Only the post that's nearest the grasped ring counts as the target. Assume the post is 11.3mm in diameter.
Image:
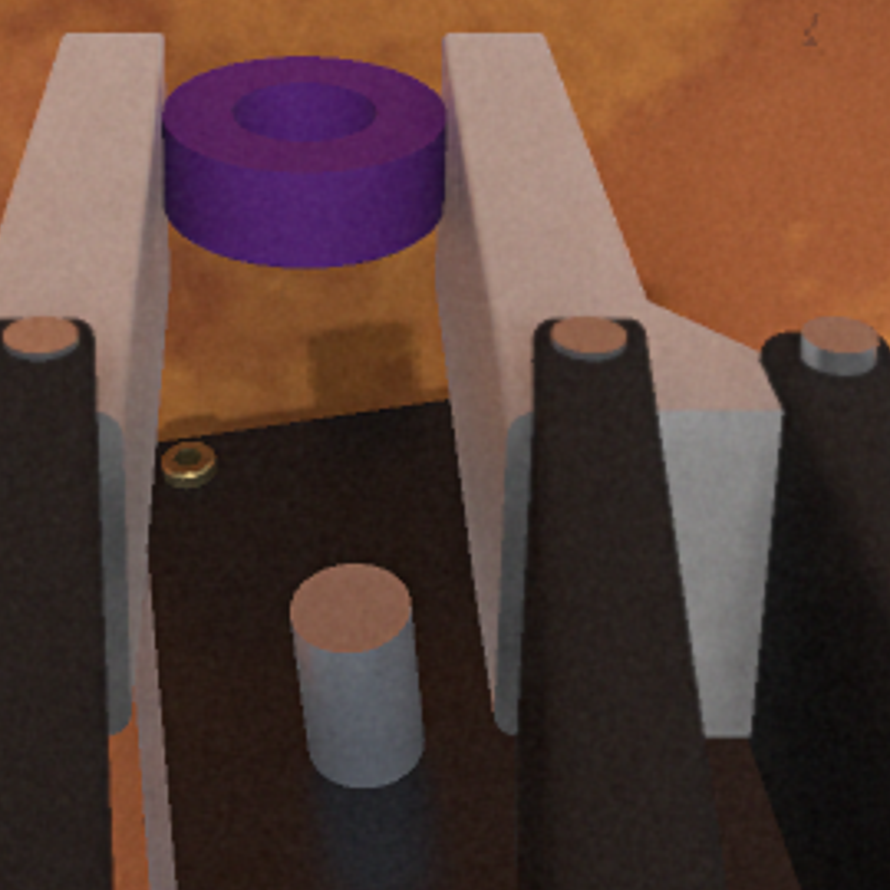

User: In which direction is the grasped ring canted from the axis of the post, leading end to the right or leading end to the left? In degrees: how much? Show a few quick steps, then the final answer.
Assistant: Leading end at [303, 204]
10 mm back along its center line: [304, 92]
If it were straight, that would be at [291, 103]
The difference has a component of 13.8 px to the right
At about 12.53 px/mm, that's 13.8 / 12.53 = 1.1 mm
Its tail end leans asin(1.1 / 10) = 6° that way, so its leading end points to the left
Final answer: 6° left
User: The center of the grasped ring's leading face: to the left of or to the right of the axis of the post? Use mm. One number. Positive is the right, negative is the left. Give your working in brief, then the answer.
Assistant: Leading end at [303, 204], post at [350, 607]
Gap along the axis ≈ 46.6 mm
Pushed straight on, it lands at [351, 608]
Its miss has a component of 0.9 px to the right
Scale that way ≈ 10.8 px/mm
Offset = 0.9 / 10.8 = 0.1 mm
Final answer: 0.1
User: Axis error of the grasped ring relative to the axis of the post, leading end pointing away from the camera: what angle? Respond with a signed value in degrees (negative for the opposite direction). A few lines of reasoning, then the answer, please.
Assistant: If it were straight, the grasped ring would be seen about 54° from end-on
It's seen about 64° from end-on
Its tail end leans 64 - 54 = 10° further from the camera, so its leading end points nearer to the camera
Final answer: -10
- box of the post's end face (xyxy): [290, 564, 410, 653]
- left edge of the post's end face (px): [290, 614]
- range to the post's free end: 22.6 cm
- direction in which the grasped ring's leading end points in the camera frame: [0.00, 0.92, 0.40]
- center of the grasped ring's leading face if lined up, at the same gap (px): [302, 203]
